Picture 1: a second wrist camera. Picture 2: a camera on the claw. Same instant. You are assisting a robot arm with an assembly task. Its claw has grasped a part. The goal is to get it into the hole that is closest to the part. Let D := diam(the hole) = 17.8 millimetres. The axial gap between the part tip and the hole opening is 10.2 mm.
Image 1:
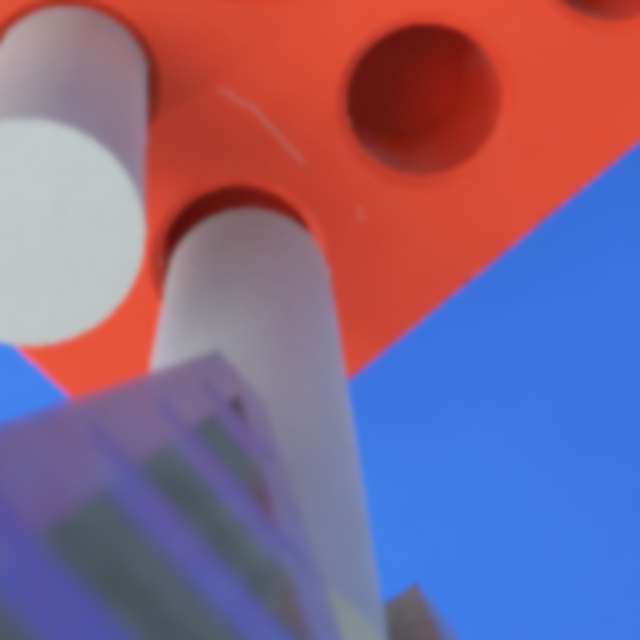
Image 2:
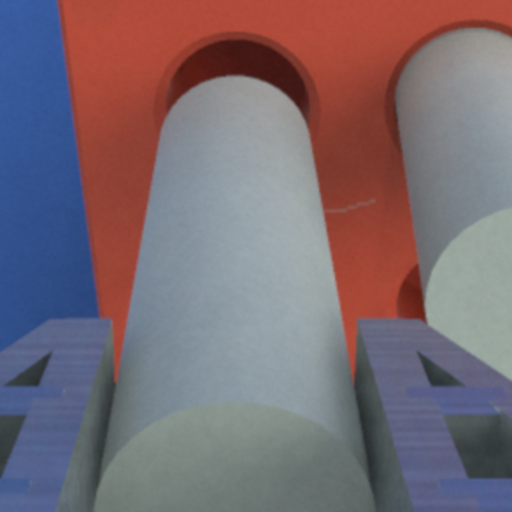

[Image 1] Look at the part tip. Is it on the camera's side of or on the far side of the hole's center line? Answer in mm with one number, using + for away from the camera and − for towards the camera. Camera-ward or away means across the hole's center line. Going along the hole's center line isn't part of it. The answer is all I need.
-1

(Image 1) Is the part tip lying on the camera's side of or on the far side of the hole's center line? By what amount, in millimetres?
camera's side, 1 mm

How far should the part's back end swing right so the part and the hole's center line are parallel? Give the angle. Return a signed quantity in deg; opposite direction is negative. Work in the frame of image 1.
4

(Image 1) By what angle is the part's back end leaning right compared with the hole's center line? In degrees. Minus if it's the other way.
-4

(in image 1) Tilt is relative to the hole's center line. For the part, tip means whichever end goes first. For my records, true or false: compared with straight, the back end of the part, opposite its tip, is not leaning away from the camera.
True

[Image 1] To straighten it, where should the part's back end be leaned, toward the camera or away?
It should be leaned away from the camera.
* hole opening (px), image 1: (238, 263)
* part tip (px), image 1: (248, 286)
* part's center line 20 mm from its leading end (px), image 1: (247, 357)
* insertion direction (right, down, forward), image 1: [-0.07, -0.46, 0.88]
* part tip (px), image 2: (234, 150)
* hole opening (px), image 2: (236, 114)
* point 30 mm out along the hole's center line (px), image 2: (216, 212)
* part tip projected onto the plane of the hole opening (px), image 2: (240, 121)
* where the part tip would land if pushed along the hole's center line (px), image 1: (242, 255)
